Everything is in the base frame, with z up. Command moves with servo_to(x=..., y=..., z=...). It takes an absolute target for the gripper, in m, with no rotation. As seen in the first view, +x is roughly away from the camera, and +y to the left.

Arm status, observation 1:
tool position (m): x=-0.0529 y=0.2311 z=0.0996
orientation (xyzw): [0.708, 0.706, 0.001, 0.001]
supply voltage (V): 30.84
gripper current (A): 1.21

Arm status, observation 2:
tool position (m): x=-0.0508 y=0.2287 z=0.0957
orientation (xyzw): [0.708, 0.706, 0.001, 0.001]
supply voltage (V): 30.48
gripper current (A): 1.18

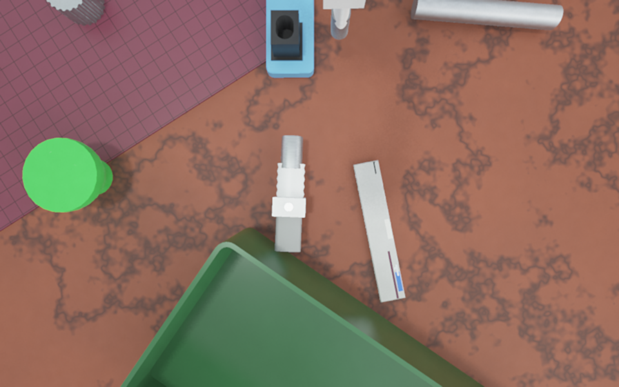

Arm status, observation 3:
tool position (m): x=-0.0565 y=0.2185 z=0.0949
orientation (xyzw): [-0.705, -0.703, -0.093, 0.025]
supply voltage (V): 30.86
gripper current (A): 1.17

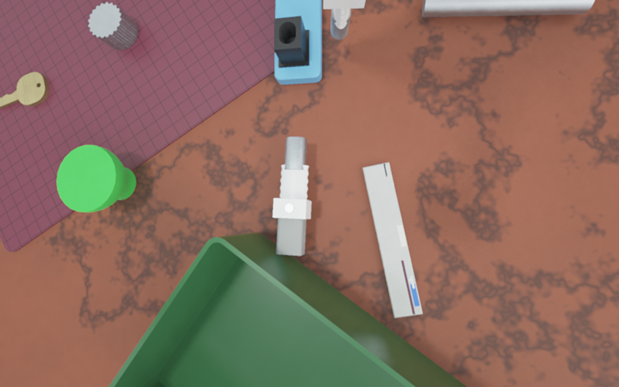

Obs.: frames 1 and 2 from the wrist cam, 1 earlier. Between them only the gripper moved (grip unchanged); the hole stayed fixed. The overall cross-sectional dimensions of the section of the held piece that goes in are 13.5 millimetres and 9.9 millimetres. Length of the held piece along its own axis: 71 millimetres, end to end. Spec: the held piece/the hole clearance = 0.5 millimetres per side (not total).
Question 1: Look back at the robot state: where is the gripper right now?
x=-0.0565 y=0.2185 z=0.0949

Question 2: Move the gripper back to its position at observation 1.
servo_to(x=-0.0529, y=0.2311, z=0.0996)

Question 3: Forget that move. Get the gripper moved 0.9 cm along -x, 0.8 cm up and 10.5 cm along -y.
servo_to(x=-0.0655, y=0.1135, z=0.1029)
